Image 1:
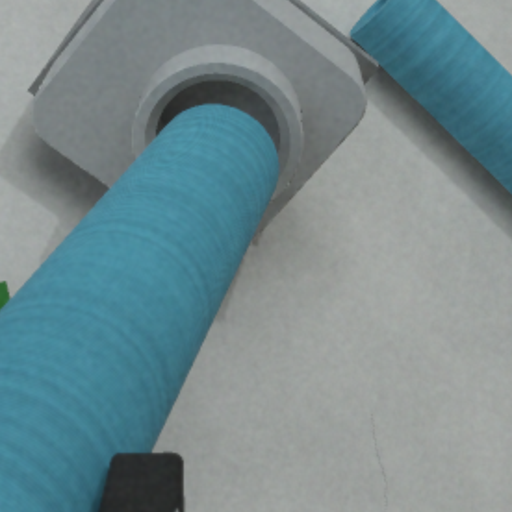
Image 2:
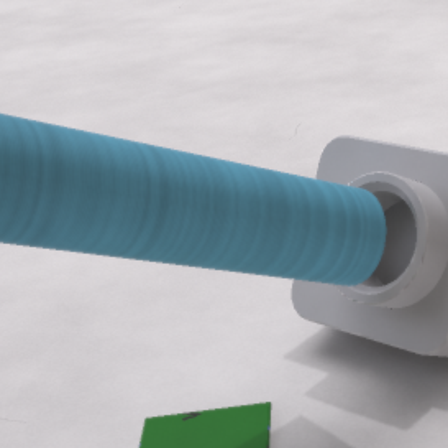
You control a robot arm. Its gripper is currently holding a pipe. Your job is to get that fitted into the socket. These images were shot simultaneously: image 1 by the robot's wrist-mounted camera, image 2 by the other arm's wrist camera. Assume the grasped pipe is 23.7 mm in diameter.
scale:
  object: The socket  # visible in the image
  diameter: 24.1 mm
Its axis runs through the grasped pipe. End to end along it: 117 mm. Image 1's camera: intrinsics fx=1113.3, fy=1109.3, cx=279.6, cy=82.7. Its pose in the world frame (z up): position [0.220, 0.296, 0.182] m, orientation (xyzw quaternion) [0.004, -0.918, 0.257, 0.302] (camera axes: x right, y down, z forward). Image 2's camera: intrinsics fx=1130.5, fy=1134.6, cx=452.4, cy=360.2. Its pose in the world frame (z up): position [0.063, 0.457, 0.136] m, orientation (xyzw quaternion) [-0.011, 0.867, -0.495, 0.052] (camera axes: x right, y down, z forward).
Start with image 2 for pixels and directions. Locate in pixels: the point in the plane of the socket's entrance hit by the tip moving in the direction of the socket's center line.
[374, 242]

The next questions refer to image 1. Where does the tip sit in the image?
[216, 165]

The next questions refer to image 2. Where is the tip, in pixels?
[352, 237]

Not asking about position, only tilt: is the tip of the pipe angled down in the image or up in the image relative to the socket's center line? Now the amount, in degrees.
up, 3 degrees

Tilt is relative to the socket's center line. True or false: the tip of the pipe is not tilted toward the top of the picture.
False

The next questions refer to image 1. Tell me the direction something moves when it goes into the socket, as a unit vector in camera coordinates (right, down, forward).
[-0.02, -0.32, 0.95]

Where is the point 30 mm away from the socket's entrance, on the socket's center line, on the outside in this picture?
[211, 209]

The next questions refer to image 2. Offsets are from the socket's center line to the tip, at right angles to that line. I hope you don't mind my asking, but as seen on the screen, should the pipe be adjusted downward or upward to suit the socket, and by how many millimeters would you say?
Upward, 0.9 mm

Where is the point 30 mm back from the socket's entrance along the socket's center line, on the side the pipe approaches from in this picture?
[292, 219]

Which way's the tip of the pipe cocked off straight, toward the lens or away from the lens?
Toward

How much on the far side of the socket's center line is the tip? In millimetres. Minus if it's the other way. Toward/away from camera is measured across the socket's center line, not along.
-0.8

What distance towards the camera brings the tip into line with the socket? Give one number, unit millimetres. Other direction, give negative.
-0.8

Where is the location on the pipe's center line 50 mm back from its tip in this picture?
[172, 207]

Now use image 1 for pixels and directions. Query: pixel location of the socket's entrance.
[217, 142]

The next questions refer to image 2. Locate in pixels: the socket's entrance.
[372, 237]

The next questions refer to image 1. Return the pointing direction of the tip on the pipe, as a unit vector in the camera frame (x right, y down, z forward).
[0.15, -0.24, 0.96]

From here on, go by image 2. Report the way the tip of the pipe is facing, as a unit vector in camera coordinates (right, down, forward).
[0.69, 0.05, 0.72]

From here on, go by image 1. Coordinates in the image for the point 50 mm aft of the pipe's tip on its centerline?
[143, 275]

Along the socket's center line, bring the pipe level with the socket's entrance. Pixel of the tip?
[217, 148]

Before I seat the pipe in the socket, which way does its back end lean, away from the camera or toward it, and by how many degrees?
Toward the camera, by 4 degrees.
